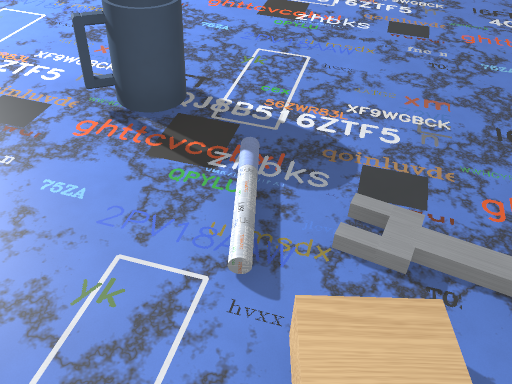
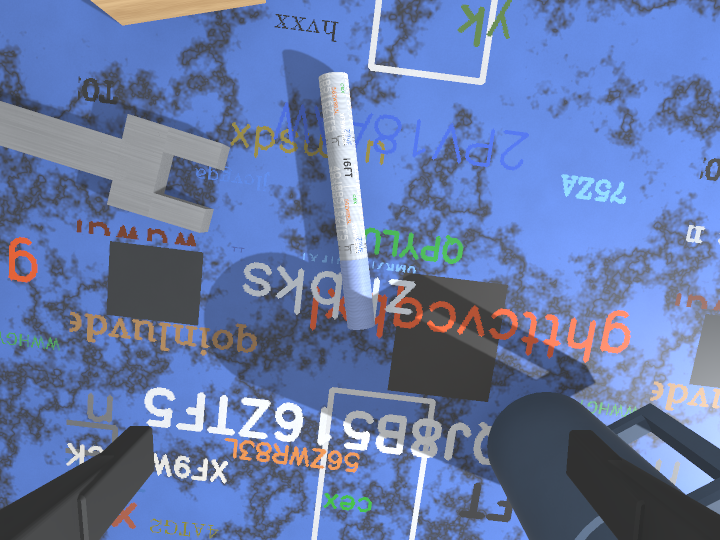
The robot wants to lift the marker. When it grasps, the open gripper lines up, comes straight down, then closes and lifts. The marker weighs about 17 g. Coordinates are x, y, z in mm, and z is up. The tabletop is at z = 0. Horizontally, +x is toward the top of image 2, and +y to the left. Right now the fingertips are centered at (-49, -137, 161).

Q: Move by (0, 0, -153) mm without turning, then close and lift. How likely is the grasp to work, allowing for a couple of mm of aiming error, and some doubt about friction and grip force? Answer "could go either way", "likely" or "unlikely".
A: could go either way

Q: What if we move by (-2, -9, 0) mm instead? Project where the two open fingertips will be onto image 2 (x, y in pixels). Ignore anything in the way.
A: (191, 455) and (602, 458)

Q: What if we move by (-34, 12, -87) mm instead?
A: (224, 413) and (441, 415)

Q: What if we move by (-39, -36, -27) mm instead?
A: (321, 517) and (632, 520)

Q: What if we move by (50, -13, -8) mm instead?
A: (213, 231) and (622, 236)
